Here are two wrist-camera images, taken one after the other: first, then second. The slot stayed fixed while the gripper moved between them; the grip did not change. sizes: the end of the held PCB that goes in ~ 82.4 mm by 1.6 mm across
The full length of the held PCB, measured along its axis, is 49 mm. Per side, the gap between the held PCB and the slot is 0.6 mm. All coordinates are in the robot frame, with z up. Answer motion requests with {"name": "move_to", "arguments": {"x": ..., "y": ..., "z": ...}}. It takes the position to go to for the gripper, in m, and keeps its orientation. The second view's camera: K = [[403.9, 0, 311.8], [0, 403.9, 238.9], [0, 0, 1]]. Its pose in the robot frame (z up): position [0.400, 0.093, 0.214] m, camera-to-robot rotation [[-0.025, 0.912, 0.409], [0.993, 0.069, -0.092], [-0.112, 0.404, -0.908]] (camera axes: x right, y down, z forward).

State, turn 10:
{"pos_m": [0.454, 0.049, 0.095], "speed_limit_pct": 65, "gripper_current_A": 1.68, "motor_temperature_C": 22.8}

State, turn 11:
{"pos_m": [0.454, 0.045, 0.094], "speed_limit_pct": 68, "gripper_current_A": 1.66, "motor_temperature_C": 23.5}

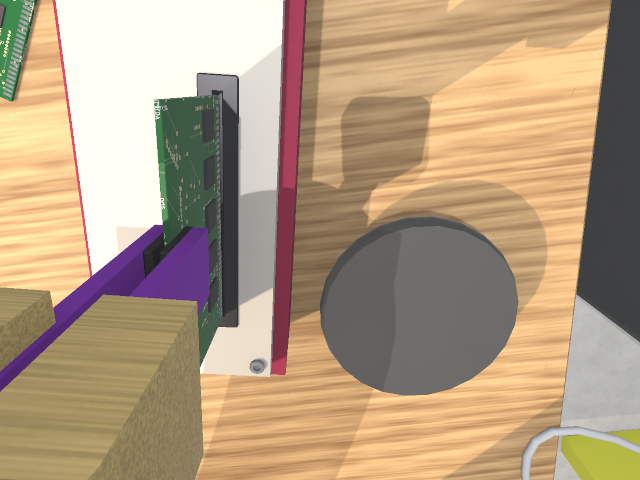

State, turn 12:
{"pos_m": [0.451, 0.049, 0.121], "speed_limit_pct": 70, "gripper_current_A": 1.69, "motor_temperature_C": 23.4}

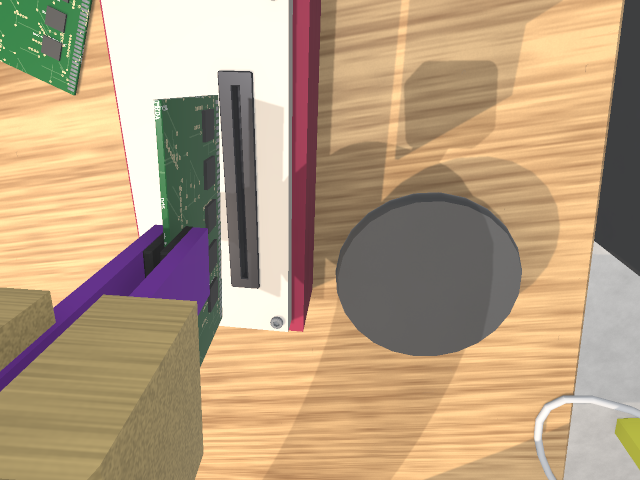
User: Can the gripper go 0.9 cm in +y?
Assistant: {"name": "move_to", "arguments": {"x": 0.451, "y": 0.058, "z": 0.121}}

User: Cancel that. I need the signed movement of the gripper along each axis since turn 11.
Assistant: [-0.003, 0.004, 0.027]
